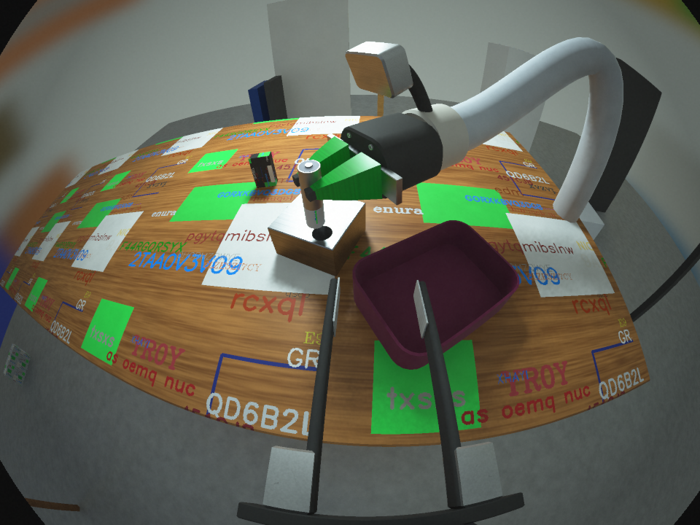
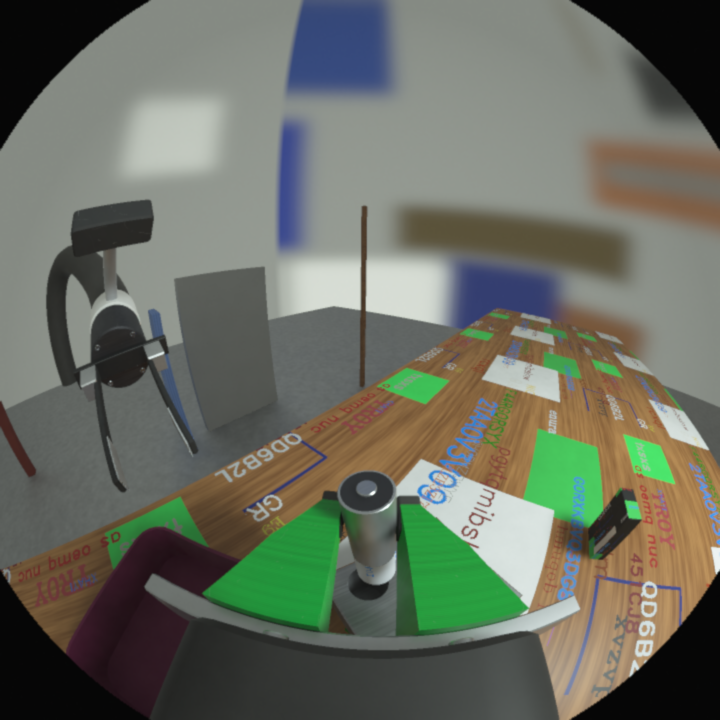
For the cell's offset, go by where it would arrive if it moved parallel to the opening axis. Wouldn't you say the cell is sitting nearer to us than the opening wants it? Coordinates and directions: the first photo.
No
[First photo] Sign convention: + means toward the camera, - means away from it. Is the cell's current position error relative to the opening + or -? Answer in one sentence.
The error is -.
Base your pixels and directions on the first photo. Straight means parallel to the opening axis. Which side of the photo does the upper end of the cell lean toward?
The right.
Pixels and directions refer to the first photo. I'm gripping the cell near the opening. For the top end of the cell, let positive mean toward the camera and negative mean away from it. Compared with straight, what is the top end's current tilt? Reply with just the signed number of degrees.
5.5
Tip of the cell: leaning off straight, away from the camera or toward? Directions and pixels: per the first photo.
Away
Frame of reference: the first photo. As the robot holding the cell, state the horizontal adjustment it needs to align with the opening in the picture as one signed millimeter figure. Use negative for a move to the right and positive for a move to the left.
-4.4 mm
